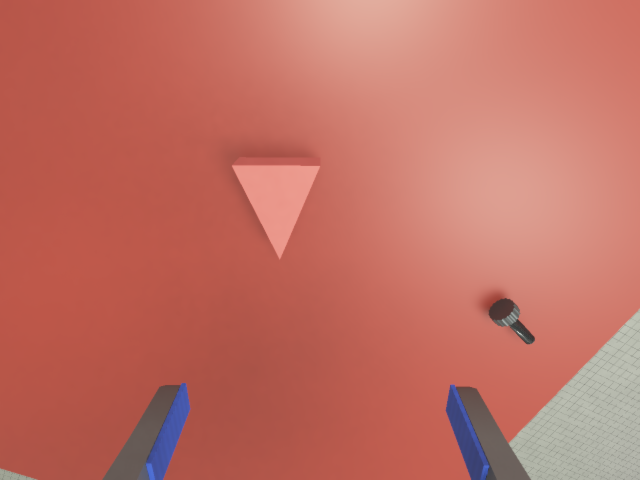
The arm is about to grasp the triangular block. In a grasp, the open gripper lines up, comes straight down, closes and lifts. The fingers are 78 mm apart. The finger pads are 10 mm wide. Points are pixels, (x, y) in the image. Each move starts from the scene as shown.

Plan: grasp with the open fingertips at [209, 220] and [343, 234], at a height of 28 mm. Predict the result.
A finger catches its edge, and pushes it aside.

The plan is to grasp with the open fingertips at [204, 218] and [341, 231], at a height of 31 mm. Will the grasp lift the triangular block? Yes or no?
No

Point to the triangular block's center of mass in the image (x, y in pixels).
[279, 193]

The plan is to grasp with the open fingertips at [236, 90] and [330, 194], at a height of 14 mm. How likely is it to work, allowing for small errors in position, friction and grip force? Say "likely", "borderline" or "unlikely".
borderline

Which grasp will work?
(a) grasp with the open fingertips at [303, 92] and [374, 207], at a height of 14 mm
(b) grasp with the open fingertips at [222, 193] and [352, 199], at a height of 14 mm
(b)
